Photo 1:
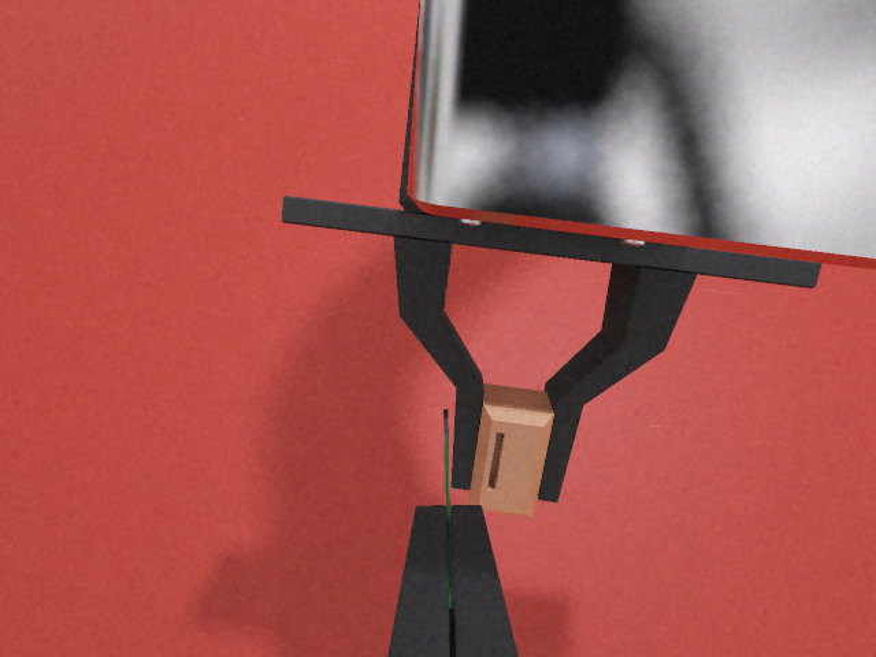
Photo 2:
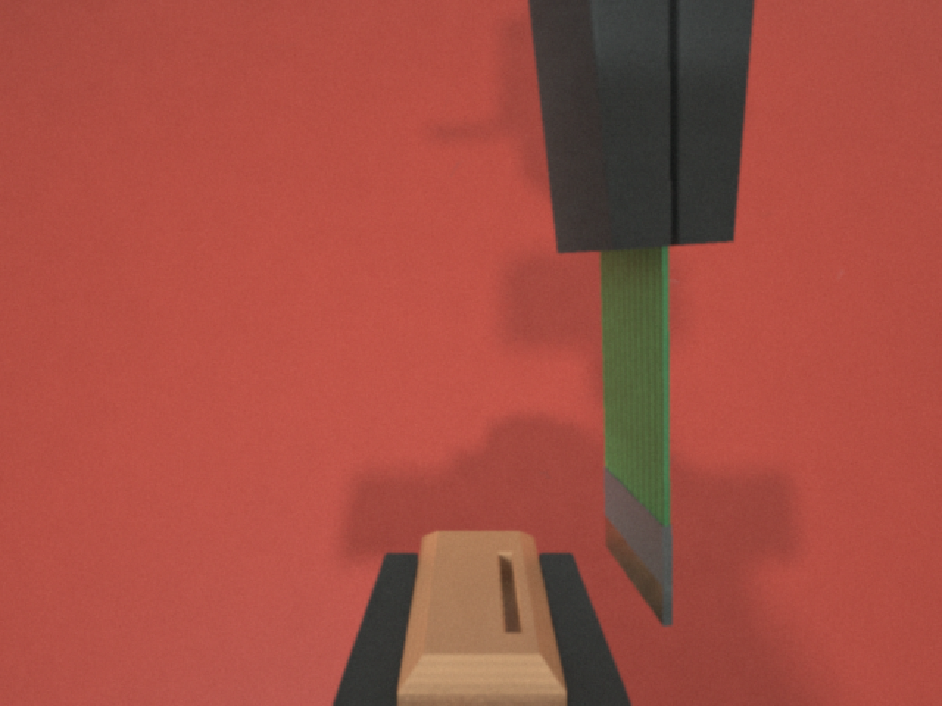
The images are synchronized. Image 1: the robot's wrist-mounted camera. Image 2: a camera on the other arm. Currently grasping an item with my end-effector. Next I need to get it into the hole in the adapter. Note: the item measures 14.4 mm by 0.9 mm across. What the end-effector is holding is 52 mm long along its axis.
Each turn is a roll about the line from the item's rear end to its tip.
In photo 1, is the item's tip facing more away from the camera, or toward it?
Away
